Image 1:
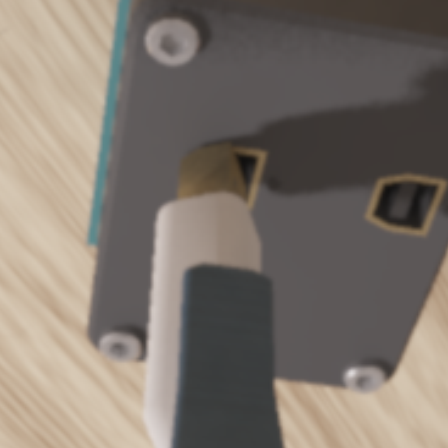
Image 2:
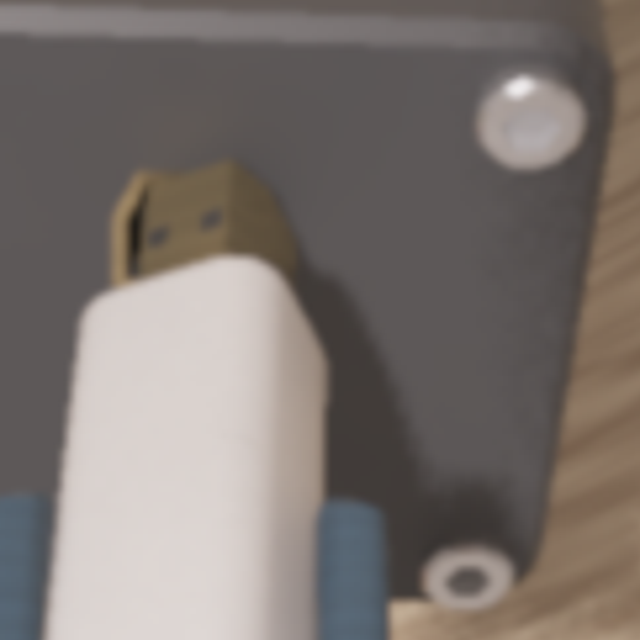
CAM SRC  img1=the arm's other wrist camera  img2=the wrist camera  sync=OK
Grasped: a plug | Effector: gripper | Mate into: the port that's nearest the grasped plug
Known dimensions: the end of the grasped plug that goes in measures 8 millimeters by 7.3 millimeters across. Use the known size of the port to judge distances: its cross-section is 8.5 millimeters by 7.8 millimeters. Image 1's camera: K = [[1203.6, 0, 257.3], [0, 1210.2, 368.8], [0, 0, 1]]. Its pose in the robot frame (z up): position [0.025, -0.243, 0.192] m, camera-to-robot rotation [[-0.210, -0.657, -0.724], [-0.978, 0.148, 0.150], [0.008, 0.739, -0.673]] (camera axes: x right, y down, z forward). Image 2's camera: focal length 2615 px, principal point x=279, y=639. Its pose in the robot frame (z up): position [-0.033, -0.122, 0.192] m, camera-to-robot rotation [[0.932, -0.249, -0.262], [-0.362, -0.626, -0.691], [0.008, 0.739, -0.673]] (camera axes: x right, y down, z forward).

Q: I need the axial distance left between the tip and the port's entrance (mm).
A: 0.6
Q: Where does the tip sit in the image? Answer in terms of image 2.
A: x=214, y=213
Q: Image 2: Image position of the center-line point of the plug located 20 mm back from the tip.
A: x=198, y=434
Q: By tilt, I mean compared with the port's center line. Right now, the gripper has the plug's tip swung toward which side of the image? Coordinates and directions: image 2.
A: Right
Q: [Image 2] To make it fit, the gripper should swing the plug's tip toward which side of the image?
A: Left
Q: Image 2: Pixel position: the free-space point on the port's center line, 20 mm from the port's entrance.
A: x=187, y=451
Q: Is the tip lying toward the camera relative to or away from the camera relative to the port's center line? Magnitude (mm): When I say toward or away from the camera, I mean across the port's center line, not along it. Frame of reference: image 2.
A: 2.0 mm toward
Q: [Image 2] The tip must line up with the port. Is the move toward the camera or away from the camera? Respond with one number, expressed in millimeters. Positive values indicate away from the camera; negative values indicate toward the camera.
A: 2.0
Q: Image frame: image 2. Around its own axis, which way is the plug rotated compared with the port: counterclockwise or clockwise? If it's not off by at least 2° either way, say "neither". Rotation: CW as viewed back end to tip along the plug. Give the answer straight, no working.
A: Counterclockwise
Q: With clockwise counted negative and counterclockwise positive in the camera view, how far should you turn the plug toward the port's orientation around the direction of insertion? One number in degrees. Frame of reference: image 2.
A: -26°
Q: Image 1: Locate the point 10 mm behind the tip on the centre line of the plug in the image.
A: x=210, y=219
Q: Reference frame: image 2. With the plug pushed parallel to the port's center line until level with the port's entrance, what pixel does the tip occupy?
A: x=214, y=207
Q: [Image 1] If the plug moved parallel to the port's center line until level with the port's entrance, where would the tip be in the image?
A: x=212, y=165
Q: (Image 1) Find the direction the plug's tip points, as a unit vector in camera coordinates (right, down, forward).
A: [0.00, -0.76, 0.65]
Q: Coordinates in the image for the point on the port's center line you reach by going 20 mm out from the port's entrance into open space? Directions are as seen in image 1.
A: x=223, y=277
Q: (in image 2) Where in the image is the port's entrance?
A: x=192, y=232
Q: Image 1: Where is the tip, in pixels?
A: x=212, y=168
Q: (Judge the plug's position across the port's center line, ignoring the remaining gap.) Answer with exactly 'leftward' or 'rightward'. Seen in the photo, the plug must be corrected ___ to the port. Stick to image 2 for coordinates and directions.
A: leftward
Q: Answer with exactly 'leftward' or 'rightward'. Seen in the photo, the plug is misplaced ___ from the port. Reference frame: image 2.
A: rightward
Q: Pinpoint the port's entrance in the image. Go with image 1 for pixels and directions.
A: x=225, y=175
